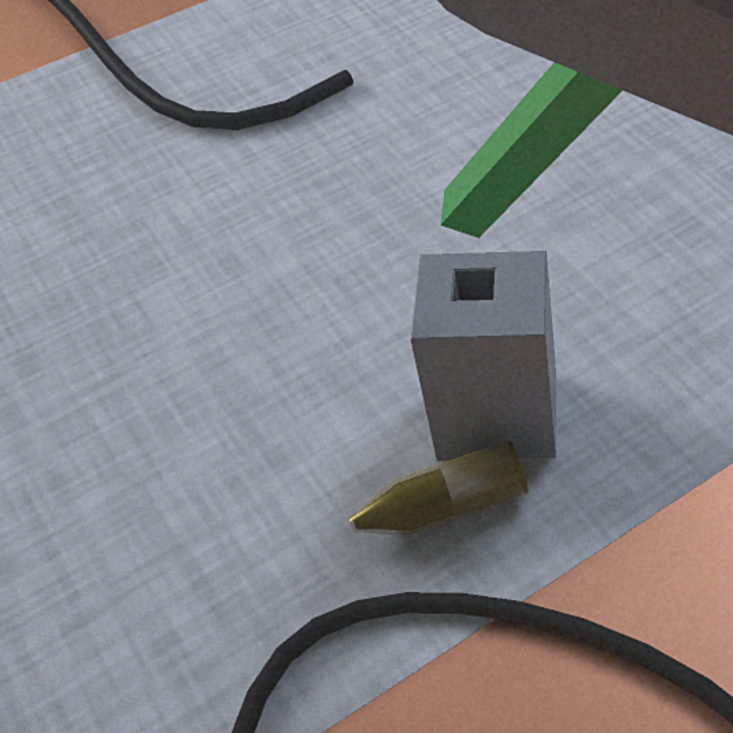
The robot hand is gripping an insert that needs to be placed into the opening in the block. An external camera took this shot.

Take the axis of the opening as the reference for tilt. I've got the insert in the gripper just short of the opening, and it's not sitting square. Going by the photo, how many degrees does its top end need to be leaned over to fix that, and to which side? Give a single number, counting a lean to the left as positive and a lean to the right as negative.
28.7°

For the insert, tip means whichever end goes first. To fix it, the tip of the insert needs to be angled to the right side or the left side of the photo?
It needs to be angled to the right side.

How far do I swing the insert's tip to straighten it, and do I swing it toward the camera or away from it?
20.6°, toward the camera

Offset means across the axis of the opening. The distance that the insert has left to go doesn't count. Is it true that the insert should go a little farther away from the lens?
Yes

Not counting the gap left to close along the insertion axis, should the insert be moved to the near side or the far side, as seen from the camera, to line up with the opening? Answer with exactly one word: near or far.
far
